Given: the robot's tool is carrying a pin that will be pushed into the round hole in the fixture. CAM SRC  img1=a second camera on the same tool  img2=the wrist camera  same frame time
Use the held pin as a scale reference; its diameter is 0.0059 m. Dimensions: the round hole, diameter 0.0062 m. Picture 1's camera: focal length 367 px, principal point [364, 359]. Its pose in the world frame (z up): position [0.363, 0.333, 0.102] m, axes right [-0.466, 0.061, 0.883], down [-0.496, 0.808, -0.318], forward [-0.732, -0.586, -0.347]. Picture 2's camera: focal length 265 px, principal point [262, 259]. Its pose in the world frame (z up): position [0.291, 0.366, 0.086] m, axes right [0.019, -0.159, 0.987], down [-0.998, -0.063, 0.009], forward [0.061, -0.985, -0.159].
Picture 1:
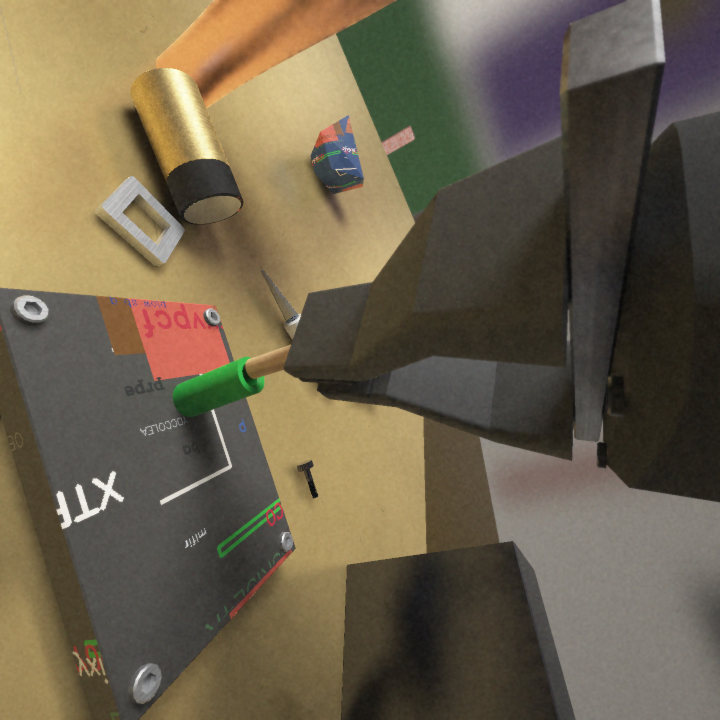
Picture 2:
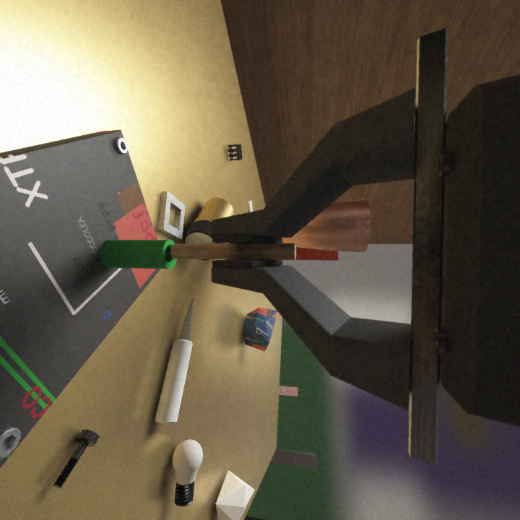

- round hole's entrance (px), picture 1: [251, 374]
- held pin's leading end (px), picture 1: [252, 368]
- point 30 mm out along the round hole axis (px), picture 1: [341, 339]
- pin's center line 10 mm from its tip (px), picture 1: [280, 359]
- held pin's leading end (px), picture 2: [174, 251]
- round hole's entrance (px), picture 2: [170, 254]
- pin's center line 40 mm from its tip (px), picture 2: [278, 251]
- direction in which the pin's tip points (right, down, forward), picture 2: [-0.98, -0.01, 0.22]
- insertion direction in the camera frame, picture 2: [-0.99, -0.01, 0.16]
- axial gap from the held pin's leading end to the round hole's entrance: 1.3 mm
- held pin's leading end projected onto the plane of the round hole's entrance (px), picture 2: [171, 251]
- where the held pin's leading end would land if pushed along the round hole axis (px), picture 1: [249, 370]
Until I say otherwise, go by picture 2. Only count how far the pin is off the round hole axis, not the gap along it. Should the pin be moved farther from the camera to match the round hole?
No
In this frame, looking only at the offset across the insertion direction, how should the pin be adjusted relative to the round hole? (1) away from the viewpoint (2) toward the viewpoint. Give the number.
2
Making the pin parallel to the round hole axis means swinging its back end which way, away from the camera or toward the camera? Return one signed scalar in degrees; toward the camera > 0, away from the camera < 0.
-3.5
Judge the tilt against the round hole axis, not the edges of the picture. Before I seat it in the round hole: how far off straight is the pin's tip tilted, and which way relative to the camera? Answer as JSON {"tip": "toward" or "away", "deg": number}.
{"tip": "away", "deg": 3.5}
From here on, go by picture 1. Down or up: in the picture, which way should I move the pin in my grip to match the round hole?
down
